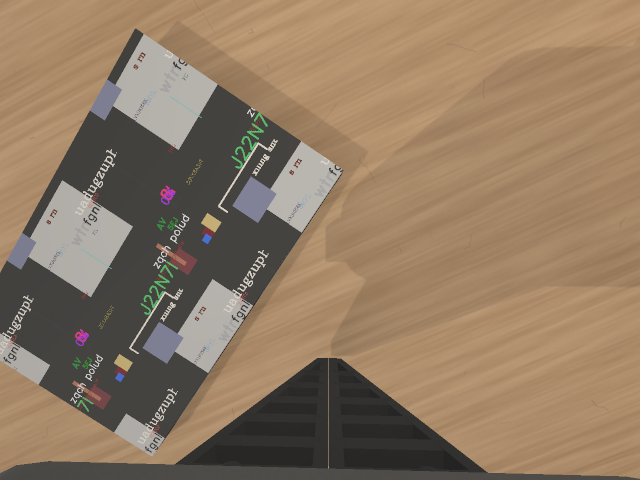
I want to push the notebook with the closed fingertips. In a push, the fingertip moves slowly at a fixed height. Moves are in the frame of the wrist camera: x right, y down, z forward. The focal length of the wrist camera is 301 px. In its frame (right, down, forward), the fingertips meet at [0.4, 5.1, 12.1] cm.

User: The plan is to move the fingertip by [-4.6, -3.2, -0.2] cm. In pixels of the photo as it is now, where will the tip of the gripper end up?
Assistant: [212, 285]

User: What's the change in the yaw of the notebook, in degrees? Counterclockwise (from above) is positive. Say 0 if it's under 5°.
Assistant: 0
